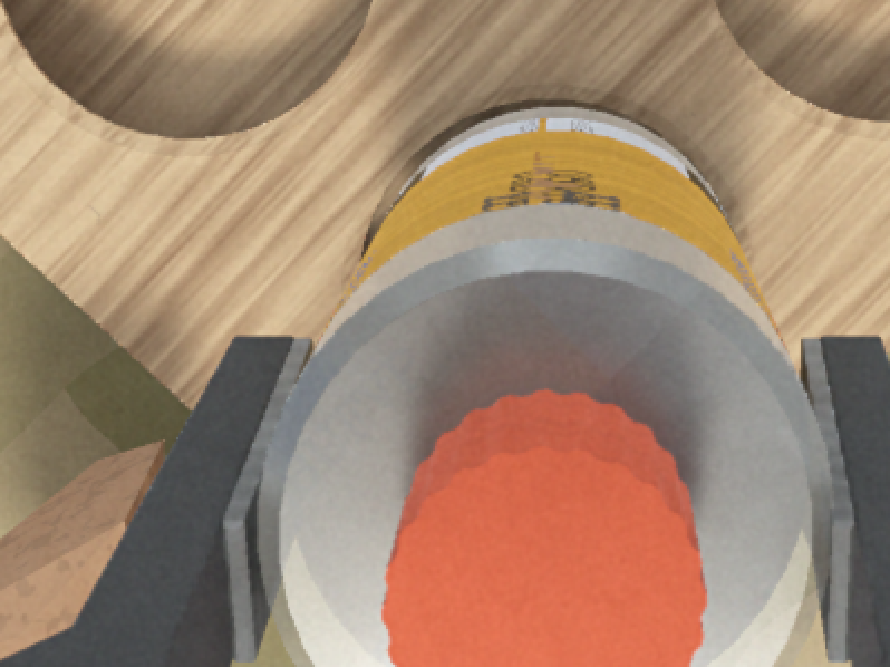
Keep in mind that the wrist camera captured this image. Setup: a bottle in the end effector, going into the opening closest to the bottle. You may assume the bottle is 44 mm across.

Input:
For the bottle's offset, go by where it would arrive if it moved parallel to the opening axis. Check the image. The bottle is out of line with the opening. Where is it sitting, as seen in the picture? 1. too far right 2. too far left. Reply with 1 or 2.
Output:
1

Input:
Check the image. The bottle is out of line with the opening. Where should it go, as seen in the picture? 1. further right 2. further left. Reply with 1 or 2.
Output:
2

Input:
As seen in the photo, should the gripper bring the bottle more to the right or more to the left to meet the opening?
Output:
It should bring it more to the left.

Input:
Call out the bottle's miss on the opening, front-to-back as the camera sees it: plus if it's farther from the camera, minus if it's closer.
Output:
-2 mm

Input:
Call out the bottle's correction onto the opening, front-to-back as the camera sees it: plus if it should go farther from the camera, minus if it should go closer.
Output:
+2 mm

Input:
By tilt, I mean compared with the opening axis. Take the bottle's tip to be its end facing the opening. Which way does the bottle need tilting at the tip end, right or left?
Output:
Right

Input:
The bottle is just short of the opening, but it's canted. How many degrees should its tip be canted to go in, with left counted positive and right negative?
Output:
-2°
